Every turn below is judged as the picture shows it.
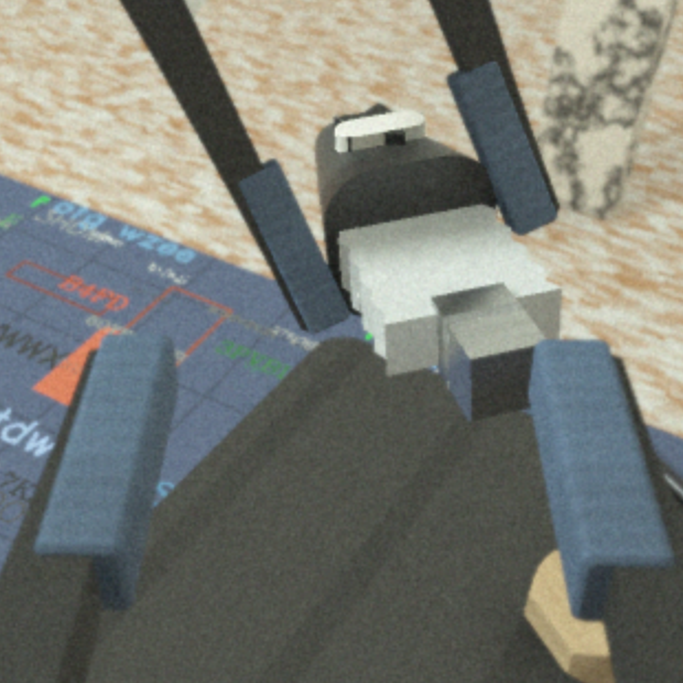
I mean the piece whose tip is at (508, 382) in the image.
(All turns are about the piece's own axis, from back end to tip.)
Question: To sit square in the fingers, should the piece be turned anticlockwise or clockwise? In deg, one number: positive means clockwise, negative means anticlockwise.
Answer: -17
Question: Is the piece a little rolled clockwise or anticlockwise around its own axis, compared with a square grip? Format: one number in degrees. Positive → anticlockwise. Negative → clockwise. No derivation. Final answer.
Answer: -17
